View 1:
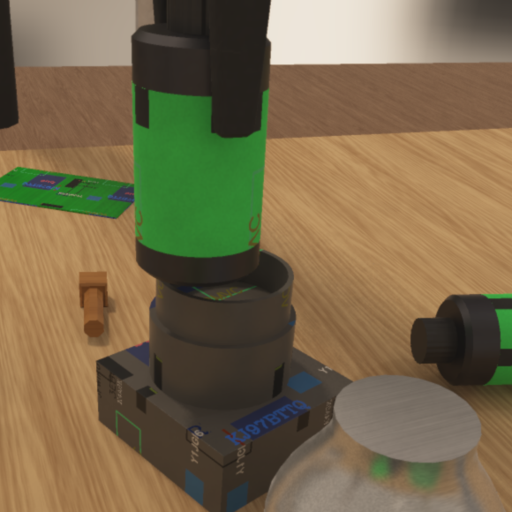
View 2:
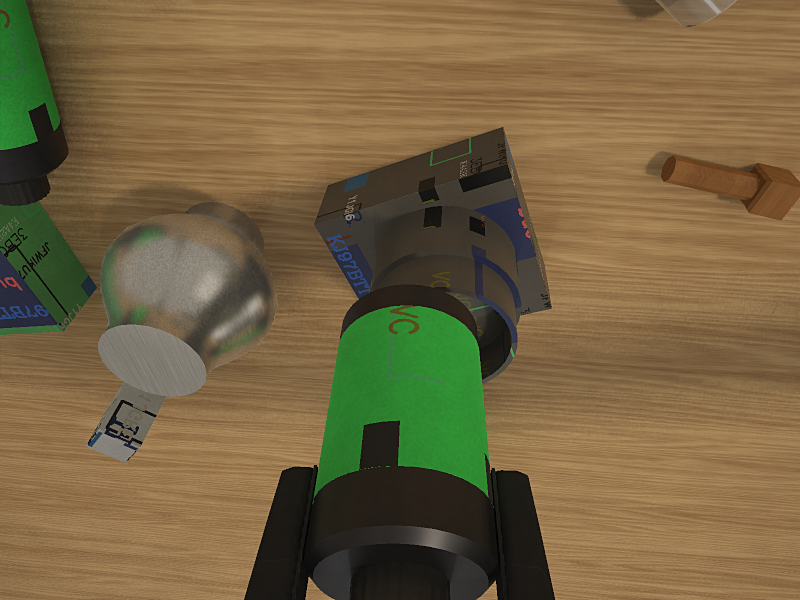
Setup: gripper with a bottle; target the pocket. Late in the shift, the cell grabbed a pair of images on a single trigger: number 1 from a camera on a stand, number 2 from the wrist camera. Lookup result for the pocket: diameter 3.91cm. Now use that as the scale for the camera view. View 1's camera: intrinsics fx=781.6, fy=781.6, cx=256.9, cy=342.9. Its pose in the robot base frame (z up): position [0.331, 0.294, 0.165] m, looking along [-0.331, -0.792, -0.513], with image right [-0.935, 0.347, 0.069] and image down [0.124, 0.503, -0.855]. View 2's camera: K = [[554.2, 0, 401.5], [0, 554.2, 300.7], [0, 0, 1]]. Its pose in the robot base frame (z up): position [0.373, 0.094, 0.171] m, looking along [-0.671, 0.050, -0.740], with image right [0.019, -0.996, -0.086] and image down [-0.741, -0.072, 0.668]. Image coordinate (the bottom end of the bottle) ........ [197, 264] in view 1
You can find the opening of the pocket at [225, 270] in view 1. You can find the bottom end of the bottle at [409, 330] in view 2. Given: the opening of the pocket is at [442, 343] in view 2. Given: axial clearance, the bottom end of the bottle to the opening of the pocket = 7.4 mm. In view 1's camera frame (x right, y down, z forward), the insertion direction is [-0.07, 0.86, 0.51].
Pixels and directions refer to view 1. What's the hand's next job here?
Tilt the bottle's tail end 3 degrees nearer to the camera, pivoting on its leading end. Move the bottle 8.3 mm to the right and 12.4 mm further from the camera. Then guide it straight in.
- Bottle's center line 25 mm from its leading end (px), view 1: [199, 179]
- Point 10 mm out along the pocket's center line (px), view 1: [226, 240]
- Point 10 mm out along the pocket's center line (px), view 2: [441, 370]
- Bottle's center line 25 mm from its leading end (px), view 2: [406, 408]
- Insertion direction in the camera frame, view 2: [0.09, -0.67, 0.74]
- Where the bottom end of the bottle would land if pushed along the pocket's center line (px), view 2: [411, 311]
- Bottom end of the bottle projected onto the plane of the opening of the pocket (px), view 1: [196, 287]
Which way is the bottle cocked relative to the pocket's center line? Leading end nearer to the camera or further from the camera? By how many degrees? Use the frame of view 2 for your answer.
0 degrees
